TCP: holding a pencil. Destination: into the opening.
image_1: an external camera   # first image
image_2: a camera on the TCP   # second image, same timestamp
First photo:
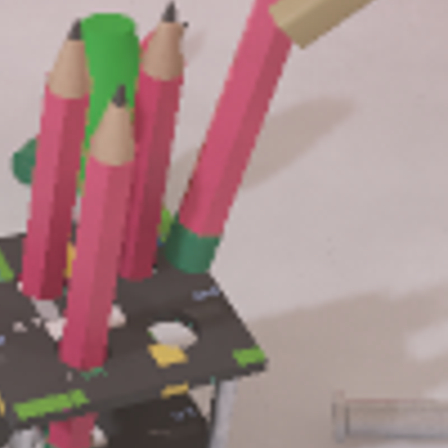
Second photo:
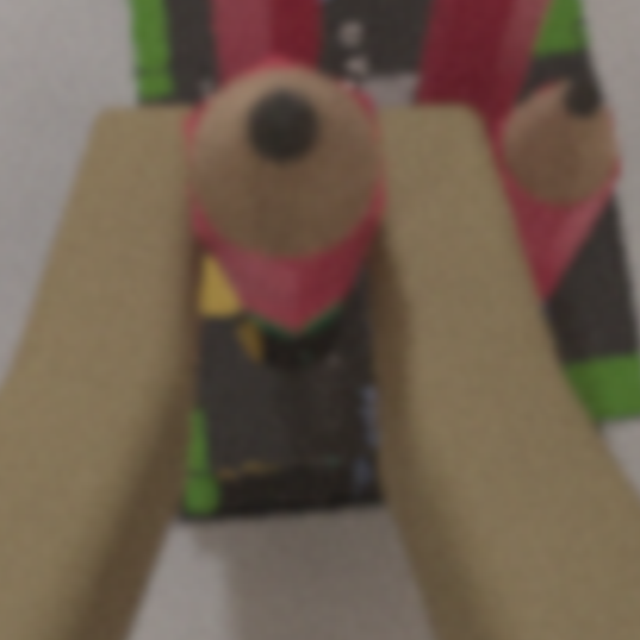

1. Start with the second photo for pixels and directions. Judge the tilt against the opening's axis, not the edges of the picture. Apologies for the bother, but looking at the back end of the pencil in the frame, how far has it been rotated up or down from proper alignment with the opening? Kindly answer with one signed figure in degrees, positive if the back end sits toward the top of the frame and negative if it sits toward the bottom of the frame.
-9°
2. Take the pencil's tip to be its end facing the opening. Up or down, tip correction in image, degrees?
Down 9°
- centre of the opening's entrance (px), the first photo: (174, 328)
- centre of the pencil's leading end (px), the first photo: (186, 259)
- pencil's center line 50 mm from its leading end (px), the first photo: (255, 72)
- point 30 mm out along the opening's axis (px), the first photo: (192, 222)
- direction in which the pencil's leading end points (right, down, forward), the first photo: [-0.25, 0.84, 0.48]
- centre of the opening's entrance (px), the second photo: (290, 320)
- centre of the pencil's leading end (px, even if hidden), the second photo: (290, 279)
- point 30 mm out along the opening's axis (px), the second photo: (291, 254)
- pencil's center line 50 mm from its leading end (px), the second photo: (288, 235)
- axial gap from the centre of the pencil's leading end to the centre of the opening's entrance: 20.0 mm
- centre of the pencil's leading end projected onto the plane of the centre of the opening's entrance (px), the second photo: (289, 320)
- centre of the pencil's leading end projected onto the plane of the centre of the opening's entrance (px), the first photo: (174, 328)
